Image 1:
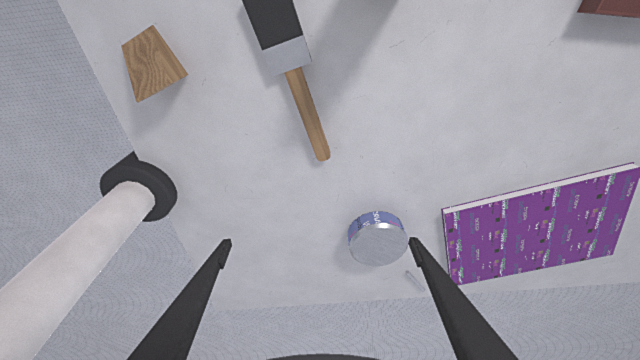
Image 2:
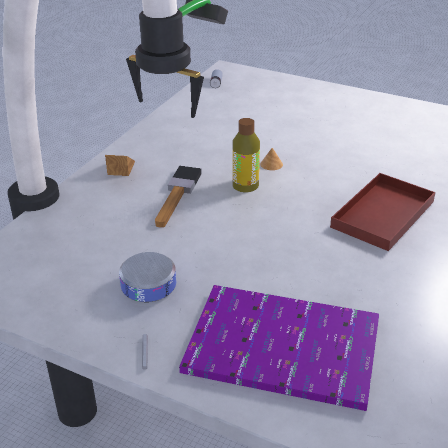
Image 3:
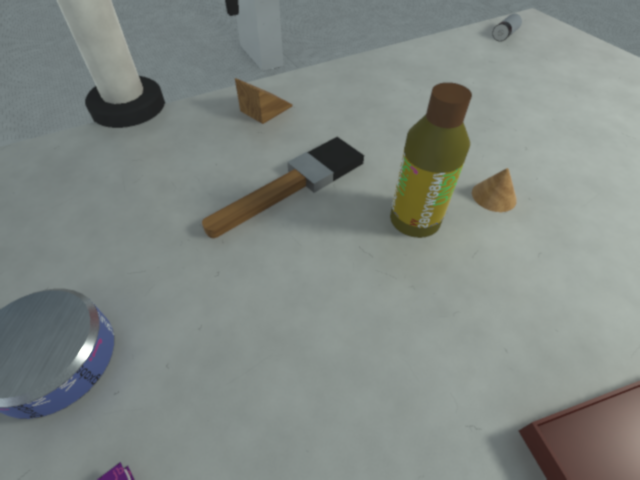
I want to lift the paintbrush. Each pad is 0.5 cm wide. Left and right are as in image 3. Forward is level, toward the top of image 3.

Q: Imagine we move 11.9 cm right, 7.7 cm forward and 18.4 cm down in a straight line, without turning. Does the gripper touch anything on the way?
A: Yes
